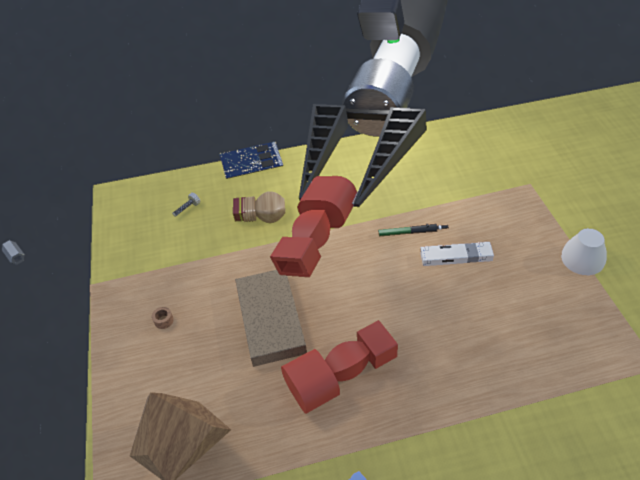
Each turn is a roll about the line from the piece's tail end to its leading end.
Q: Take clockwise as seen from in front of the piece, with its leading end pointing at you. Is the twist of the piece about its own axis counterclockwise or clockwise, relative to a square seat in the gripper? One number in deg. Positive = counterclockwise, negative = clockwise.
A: +10

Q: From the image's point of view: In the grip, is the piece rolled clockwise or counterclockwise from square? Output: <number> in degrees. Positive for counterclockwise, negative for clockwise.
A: +10

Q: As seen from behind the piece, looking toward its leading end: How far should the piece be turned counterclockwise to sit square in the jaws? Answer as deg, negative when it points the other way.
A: +10

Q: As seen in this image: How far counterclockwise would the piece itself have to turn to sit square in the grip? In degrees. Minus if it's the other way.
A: -10
